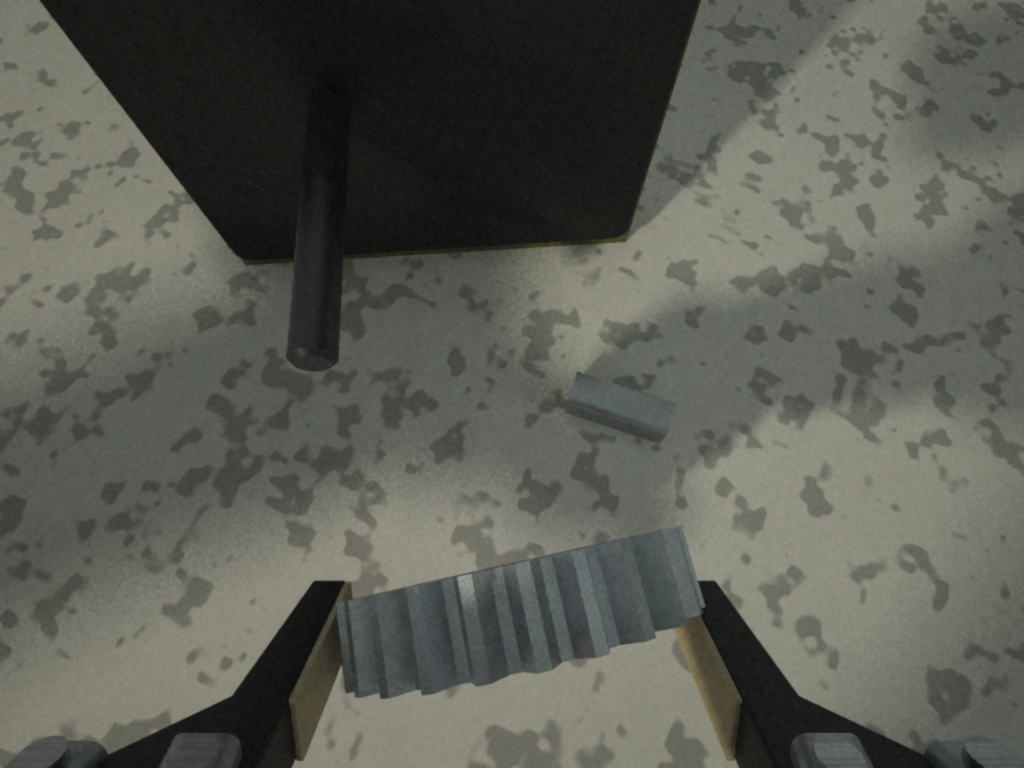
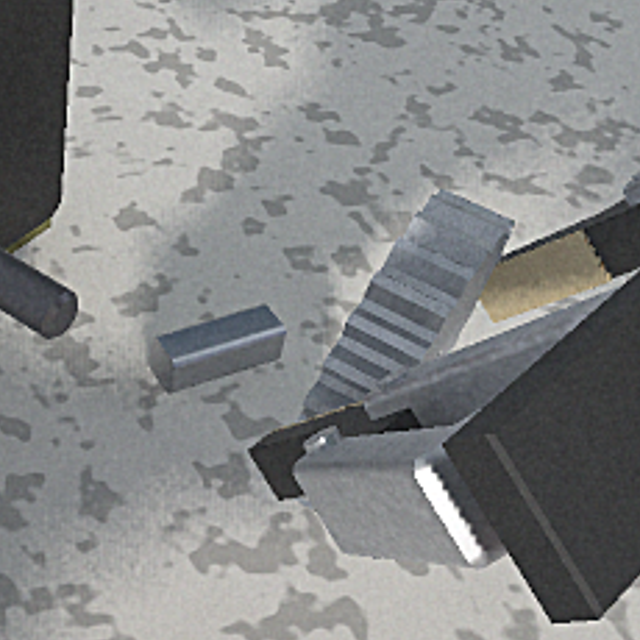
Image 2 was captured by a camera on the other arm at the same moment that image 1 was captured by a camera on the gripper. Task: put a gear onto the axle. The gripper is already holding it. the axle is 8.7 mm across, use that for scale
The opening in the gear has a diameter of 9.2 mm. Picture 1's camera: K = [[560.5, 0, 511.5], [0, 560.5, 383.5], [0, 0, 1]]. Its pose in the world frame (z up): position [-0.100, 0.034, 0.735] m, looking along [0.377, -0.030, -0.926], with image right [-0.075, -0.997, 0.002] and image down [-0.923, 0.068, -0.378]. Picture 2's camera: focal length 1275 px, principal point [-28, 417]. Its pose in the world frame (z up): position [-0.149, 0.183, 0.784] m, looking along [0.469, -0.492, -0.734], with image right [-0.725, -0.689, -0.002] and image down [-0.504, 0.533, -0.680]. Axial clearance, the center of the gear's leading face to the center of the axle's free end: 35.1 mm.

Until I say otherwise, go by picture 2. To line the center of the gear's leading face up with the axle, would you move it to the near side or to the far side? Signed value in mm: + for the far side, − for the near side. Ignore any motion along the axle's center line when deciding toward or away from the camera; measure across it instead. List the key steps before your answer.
Picture 2: leading end at [359, 343], axle at [64, 318]
Picture 1: leading end at [511, 563], axle at [312, 363]
Let g be the gap along the axis, d the offset away from picture 2's camera, and s the offset downward in picture 2
s ≈ -19.9 mm
In picture 2 it looks 42.4 mm out along the axis: 0.89 g + 0.45 d + 0.02 s = 42.4
In picture 1 it looks 31.7 mm across the axis (right is positive): 0.89 d - 0.45 s = 31.7
Solving: g = 35.2 mm, d = 25.6 mm
So: -25.6
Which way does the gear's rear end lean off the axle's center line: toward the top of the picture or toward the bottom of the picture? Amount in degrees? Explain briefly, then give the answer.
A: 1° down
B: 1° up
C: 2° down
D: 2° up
Leading end at [359, 343]
10 mm back along its center line: [417, 372]
If it were straight, that would be at [414, 373]
The difference has a component of 2.7 px toward the top of the picture
At about 6.48 px/mm, that's 2.7 / 6.48 = 0.4 mm
Its rear end leans asin(0.4 / 10) = 2° that way, so its leading end points toward the bottom of the picture
So: D
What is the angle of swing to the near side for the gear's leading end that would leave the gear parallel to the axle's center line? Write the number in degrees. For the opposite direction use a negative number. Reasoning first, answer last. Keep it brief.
If it were straight, the gear would be seen about 75° from end-on
It's seen about 83° from end-on
Its rear end leans 83 - 75 = 8° to the far side, so its leading end points to the near side
So: -8
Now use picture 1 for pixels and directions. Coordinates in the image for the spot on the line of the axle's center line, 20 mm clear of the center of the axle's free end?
[304, 477]
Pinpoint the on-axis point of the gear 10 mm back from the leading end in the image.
[525, 630]
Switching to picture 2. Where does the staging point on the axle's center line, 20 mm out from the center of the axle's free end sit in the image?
[165, 380]
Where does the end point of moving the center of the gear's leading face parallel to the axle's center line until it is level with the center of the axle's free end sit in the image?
[183, 246]
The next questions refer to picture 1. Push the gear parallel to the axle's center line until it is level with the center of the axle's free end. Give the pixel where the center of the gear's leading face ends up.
[497, 362]
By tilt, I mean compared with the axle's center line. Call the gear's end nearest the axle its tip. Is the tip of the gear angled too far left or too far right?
Too far left
